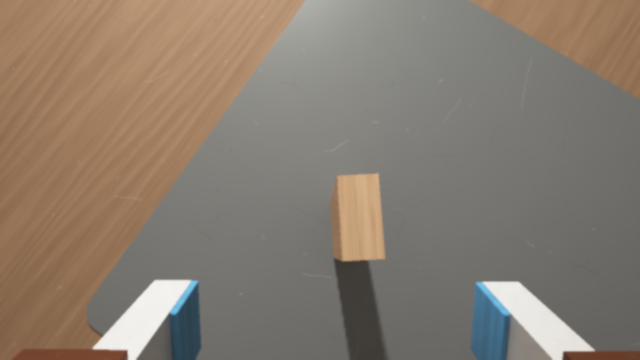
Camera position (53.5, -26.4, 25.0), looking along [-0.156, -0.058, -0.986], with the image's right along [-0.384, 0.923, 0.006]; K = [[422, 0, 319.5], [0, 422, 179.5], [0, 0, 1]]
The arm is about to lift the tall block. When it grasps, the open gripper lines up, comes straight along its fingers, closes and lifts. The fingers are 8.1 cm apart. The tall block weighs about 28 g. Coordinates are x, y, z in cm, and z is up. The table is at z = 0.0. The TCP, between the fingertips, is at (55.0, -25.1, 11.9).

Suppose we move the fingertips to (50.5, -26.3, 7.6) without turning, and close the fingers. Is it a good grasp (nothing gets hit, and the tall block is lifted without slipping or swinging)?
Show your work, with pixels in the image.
Open fingertips: (249, 185) and (444, 186)
Their height above the table: 7.6 cm
Way in: clear.
The fingers overlap it by 1.9 cm from their tips.
Width at the pads: 1.6 cm
Once gripped, the pads press on it head-on.
Weight: about 28 g
Center of mass: (351, 224)
The pads can hold that.
Answer: Yes
